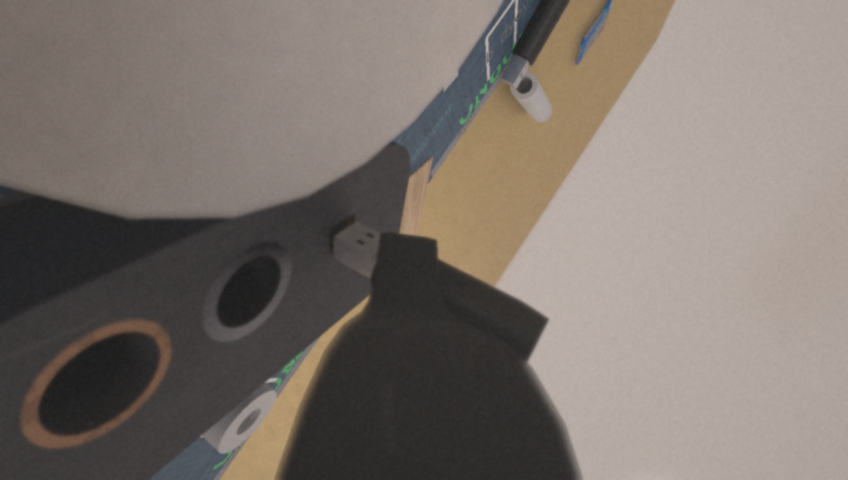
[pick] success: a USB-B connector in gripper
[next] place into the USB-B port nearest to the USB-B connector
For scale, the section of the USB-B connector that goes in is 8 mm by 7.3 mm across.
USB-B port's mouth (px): (342,234)
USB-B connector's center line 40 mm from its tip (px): (500,324)
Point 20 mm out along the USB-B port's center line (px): (415,273)
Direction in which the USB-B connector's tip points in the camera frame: [-0.85, -0.42, 0.32]
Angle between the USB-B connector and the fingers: 59 degrees
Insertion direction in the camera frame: [-0.84, -0.42, 0.34]
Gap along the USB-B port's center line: 0.5 mm
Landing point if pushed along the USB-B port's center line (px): (342,240)
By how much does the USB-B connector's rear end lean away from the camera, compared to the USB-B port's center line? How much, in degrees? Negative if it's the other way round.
1
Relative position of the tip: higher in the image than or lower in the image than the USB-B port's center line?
Lower
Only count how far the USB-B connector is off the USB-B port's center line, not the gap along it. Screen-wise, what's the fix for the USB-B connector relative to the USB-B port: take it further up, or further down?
Take it further up on the screen.
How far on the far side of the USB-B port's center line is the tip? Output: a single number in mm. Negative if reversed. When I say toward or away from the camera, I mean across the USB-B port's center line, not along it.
1.3
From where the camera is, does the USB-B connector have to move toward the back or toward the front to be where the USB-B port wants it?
front
